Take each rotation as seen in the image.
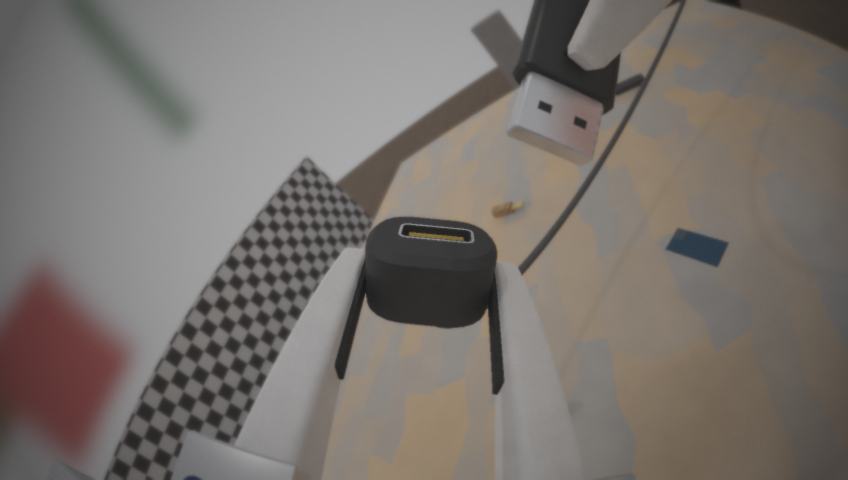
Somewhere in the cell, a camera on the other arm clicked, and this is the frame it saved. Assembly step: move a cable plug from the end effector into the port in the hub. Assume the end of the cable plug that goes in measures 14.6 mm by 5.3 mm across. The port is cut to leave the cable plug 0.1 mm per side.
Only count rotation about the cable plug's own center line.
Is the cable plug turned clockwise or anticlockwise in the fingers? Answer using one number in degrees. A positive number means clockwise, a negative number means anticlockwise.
-4
